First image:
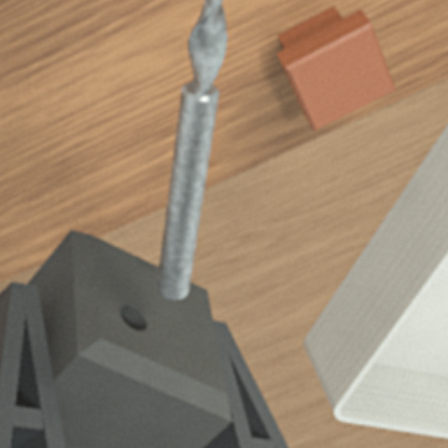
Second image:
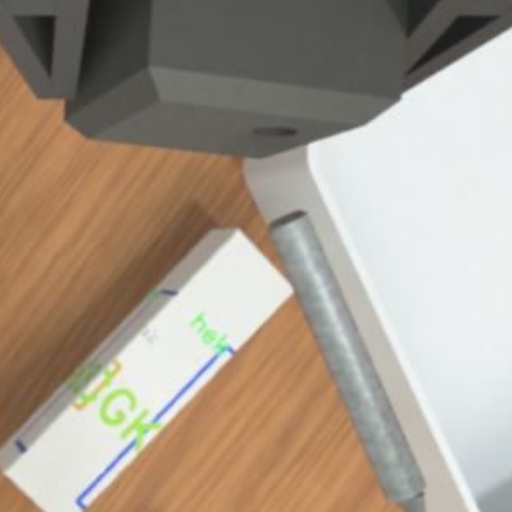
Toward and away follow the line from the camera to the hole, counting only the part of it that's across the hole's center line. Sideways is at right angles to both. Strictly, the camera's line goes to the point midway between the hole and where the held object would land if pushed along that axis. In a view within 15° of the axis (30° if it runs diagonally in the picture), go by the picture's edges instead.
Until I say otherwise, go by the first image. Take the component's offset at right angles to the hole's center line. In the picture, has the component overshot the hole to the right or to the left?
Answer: It has overshot to the right.
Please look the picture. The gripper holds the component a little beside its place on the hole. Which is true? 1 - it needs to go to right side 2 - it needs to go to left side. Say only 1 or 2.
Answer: 2
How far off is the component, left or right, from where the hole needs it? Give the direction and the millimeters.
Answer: 1 mm right
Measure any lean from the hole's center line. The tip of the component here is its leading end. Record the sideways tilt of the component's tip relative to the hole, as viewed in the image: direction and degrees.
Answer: Right, 25.3°
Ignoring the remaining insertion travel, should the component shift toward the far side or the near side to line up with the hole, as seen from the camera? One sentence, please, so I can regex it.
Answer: It should shift toward the far side.
